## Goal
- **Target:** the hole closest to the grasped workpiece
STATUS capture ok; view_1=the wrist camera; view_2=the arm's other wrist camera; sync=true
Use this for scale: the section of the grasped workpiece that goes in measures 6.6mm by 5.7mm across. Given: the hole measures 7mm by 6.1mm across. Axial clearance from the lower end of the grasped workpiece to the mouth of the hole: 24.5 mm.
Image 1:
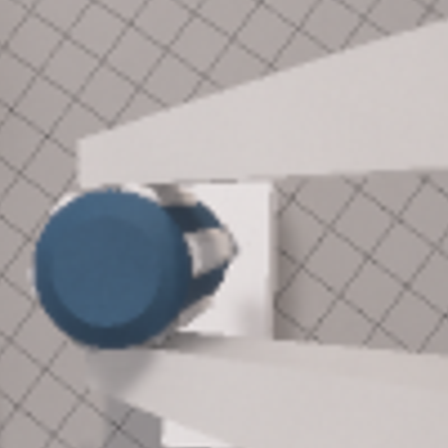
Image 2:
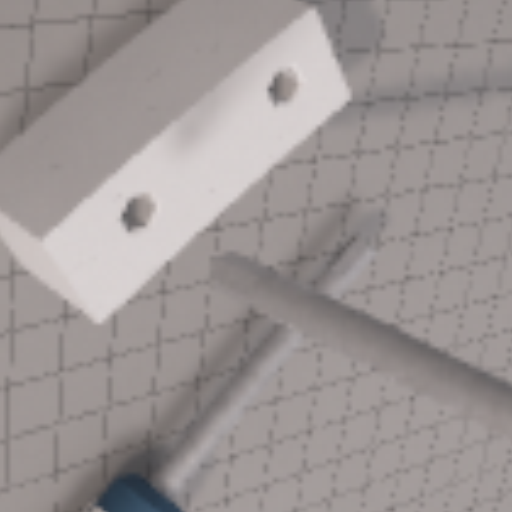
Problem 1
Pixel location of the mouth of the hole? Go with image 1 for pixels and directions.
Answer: [223, 250]

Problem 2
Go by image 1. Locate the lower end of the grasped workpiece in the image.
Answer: [218, 239]

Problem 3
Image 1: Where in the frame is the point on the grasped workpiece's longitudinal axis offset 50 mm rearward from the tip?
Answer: [185, 248]

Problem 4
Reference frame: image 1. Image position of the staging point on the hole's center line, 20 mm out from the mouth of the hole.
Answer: [213, 245]

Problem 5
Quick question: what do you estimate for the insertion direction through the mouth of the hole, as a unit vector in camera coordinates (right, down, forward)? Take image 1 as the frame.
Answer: [0.27, 0.01, 0.96]

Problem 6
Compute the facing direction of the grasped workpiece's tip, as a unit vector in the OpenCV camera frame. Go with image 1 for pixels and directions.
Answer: [0.27, -0.09, 0.96]

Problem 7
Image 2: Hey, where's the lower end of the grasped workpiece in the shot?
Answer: [222, 269]

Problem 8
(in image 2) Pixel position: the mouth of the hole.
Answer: [141, 213]

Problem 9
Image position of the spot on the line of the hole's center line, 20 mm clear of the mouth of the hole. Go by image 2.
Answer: [213, 259]

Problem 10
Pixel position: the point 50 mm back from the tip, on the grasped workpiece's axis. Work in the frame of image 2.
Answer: [477, 395]

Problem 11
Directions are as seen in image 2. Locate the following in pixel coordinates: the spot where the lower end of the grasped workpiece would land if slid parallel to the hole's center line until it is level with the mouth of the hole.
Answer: [133, 211]

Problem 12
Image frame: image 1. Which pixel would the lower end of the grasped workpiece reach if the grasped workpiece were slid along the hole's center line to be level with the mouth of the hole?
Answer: [230, 246]

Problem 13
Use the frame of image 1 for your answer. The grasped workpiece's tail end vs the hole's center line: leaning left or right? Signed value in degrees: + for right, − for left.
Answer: 0

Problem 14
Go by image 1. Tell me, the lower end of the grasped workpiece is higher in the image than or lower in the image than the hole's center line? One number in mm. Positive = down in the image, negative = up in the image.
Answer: -0.9

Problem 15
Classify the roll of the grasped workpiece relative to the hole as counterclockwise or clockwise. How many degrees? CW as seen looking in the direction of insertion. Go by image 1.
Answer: Can't tell exactly from this view: probably between 4 degrees clockwise and 31 degrees counterclockwise. I'd look again from closer, or from another side.

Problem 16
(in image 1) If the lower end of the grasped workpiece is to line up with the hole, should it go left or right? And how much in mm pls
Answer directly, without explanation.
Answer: Left, 1.5 mm

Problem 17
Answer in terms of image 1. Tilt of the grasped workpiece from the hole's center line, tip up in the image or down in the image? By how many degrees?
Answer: Up, 6 degrees

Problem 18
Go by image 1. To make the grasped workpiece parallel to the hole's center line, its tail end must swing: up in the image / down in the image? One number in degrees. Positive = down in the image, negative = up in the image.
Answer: -6
